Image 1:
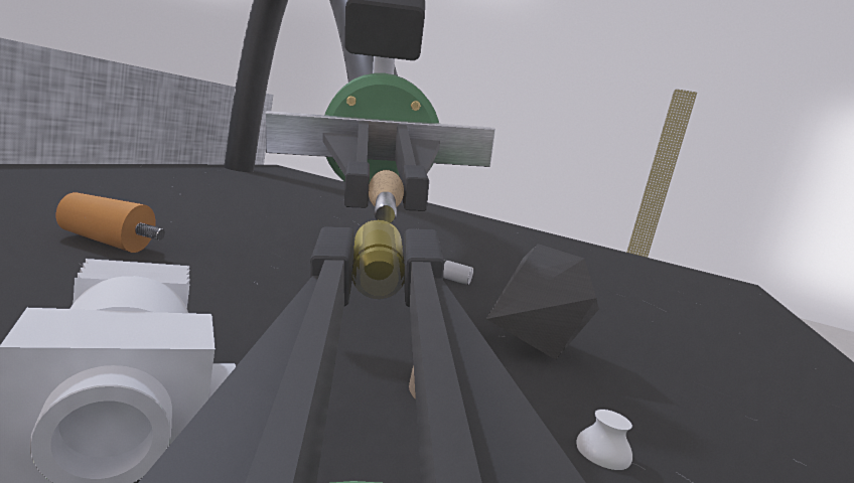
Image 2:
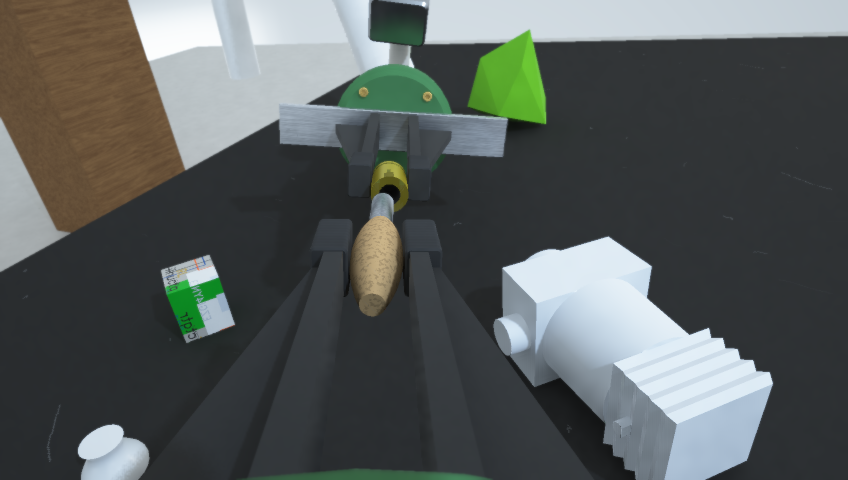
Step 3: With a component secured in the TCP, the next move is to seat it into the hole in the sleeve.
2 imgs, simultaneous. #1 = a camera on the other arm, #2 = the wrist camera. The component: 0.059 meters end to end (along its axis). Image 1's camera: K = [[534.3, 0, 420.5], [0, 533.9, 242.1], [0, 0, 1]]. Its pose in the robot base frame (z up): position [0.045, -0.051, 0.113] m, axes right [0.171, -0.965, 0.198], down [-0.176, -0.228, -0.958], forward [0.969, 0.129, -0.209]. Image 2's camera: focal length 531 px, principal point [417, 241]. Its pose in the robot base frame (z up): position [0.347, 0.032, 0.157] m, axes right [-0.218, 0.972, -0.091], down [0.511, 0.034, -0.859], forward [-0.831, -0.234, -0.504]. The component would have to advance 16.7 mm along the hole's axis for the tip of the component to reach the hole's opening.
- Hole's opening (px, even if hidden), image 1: [378, 242]
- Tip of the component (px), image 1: [385, 214]
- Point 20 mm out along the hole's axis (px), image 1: [377, 219]
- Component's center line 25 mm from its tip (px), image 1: [385, 197]
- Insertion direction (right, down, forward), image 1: [0.09, 0.36, -0.93]
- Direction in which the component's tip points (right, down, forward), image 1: [0.06, 0.30, -0.95]
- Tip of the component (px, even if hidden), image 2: [382, 202]
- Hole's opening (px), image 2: [389, 194]
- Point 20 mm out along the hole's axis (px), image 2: [390, 213]
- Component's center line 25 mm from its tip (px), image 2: [379, 236]
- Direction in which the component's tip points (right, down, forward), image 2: [-0.02, -0.44, 0.90]
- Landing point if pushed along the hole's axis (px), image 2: [383, 187]
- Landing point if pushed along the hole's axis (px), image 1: [386, 233]

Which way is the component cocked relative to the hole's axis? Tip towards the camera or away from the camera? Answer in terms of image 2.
Towards

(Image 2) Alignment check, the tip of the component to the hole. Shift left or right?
Right

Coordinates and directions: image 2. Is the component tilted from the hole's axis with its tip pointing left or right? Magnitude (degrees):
2° right

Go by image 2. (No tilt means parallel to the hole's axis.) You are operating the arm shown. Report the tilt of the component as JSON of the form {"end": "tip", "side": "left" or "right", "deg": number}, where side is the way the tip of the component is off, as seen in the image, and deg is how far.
{"end": "tip", "side": "right", "deg": 2}

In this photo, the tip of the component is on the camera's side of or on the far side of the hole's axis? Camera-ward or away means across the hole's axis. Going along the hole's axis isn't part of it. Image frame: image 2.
Camera's side
